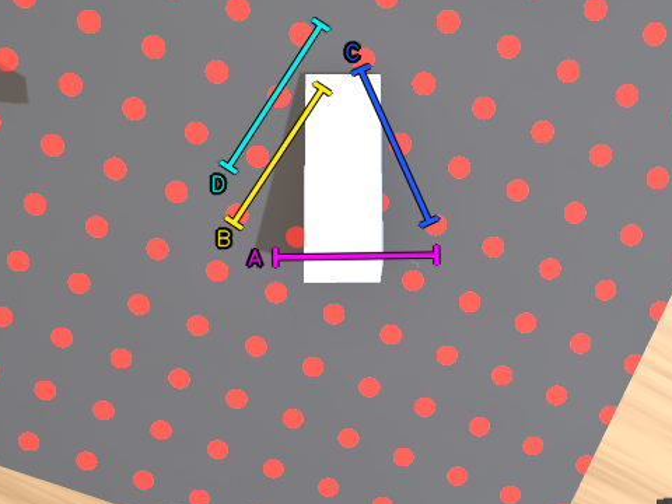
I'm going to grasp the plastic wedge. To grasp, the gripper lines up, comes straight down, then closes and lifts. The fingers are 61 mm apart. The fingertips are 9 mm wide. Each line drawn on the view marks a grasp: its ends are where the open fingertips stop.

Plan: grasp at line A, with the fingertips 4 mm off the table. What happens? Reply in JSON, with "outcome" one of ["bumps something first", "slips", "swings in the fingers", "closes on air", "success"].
{"outcome": "success"}
